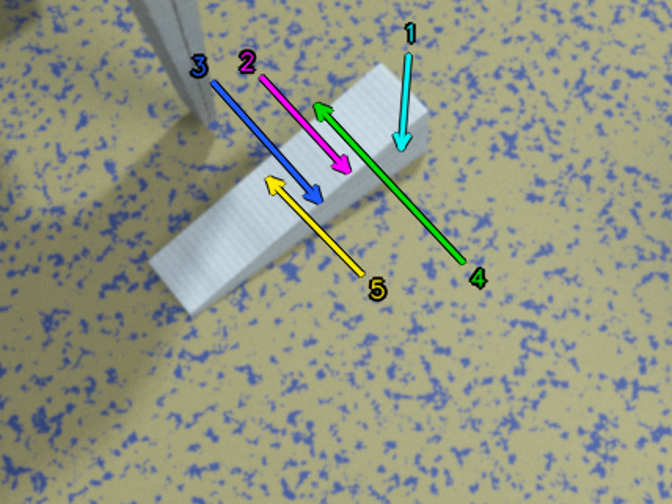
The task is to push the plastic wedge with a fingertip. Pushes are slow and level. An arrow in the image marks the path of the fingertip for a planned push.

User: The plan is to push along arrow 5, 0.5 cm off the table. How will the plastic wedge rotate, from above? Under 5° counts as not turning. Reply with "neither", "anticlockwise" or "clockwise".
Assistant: clockwise
